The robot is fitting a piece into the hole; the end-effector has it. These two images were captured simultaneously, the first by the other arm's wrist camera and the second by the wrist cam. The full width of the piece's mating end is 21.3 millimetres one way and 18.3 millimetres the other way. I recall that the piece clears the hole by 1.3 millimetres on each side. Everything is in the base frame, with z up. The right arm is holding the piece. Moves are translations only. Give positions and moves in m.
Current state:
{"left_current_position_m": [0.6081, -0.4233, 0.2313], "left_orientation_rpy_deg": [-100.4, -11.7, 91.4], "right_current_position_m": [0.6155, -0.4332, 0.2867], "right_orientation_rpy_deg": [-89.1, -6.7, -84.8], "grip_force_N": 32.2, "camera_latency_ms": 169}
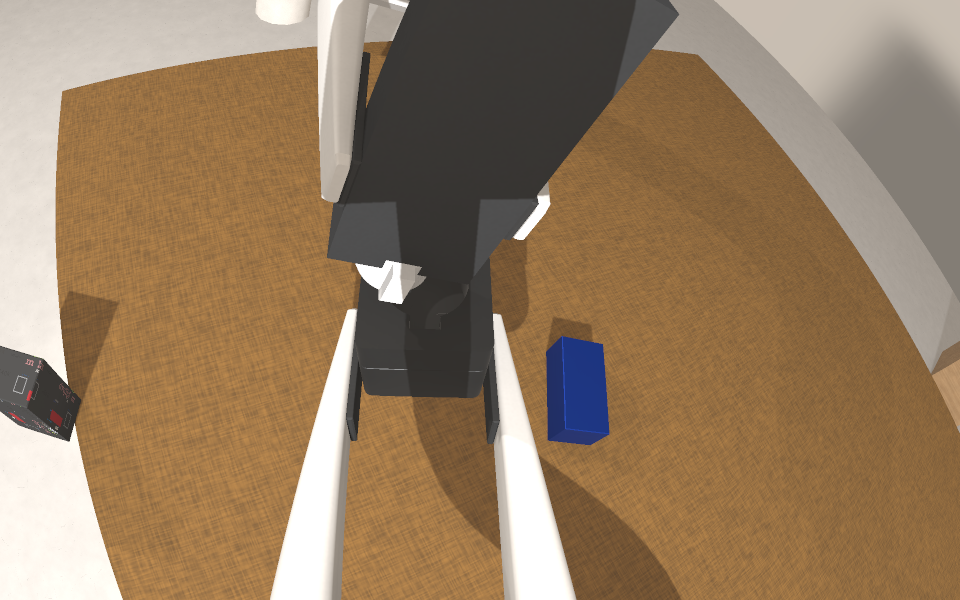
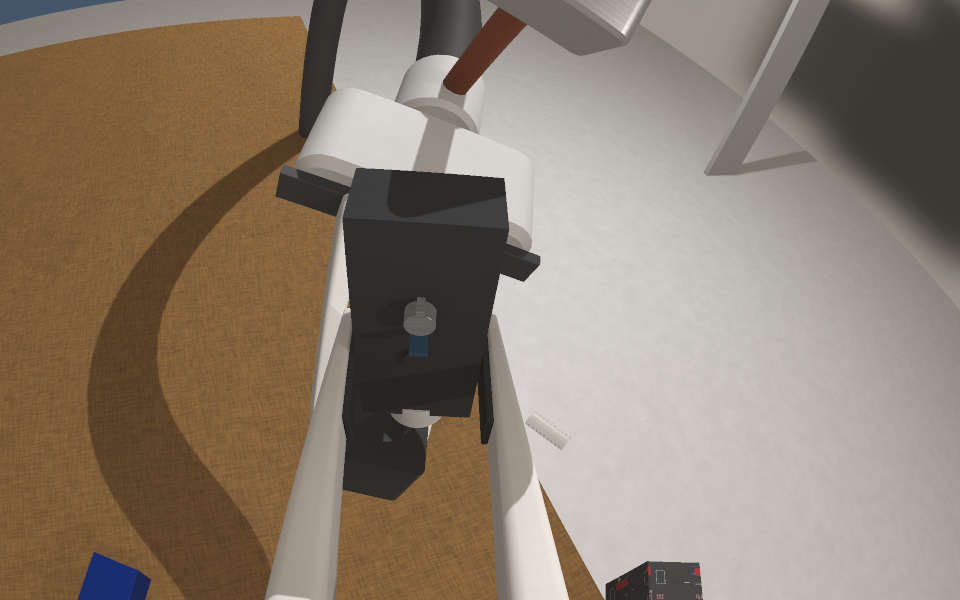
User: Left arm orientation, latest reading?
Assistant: [-100.4, -11.7, 91.4]
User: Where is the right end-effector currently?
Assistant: [0.6155, -0.4332, 0.2867]
